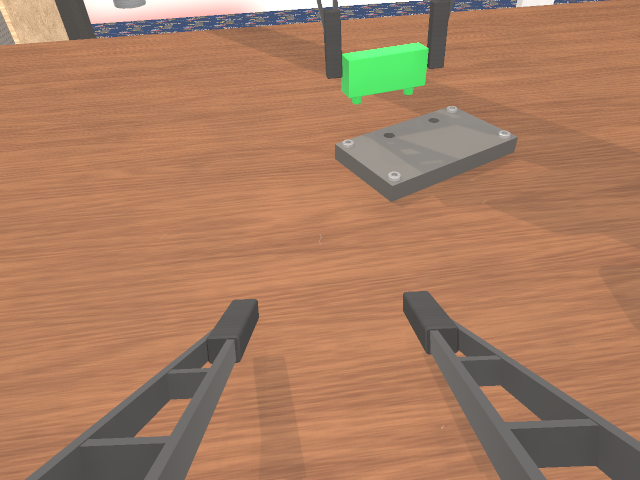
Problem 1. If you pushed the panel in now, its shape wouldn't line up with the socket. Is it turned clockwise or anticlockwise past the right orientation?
It's turned clockwise past it.
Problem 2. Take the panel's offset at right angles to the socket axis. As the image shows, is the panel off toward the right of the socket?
No
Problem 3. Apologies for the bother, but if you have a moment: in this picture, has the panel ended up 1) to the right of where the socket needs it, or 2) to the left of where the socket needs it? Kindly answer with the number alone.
2
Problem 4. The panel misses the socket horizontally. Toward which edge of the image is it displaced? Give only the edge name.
left
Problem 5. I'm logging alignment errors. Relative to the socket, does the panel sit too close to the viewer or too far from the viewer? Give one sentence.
It sits too far from the viewer.
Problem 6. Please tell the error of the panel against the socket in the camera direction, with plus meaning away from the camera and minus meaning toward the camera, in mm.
+16.0 mm
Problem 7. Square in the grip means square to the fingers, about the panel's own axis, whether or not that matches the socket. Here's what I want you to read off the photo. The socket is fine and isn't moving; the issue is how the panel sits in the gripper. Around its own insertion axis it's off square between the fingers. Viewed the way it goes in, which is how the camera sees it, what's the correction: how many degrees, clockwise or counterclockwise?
13 degrees clockwise
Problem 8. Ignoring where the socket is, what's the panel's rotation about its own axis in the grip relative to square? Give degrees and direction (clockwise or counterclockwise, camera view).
13° counterclockwise
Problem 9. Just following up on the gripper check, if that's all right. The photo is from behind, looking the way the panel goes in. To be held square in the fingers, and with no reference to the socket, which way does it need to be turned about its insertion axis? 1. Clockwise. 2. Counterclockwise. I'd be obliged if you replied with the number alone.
1
